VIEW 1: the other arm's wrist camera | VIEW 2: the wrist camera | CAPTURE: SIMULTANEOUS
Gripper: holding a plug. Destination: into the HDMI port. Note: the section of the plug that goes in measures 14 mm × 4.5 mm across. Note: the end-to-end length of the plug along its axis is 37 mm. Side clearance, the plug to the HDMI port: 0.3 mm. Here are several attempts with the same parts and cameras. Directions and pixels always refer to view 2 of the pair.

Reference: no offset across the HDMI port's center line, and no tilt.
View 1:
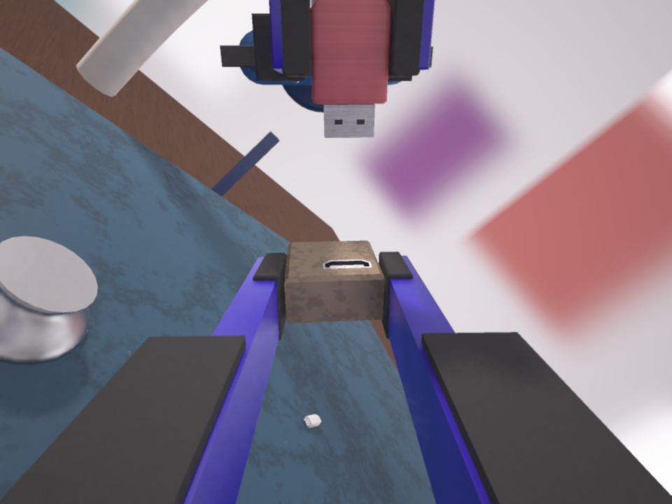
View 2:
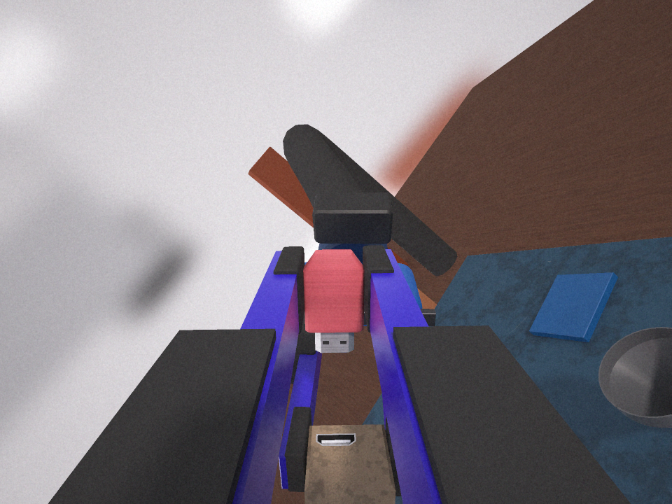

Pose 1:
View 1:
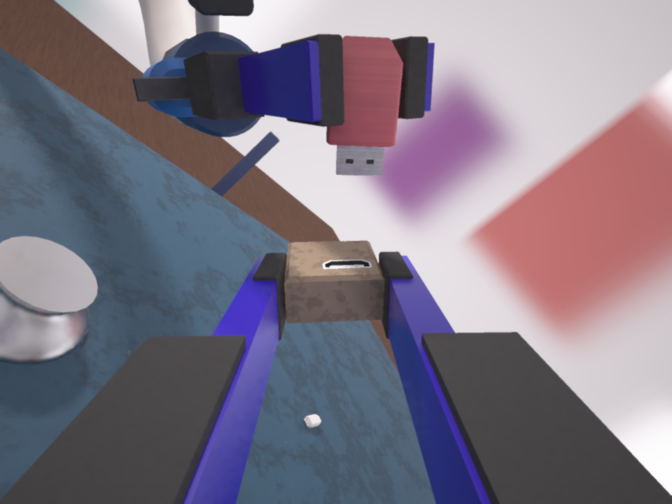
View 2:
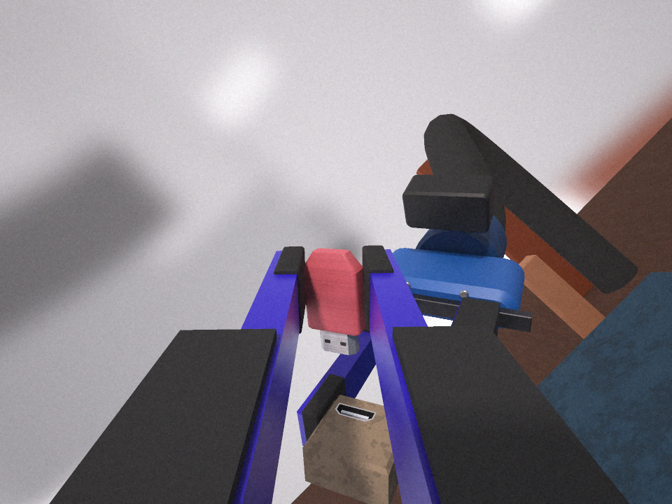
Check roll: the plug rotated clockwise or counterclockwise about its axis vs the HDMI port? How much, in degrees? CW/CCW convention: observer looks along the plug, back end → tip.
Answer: 2° clockwise
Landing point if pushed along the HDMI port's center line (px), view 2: (342, 416)
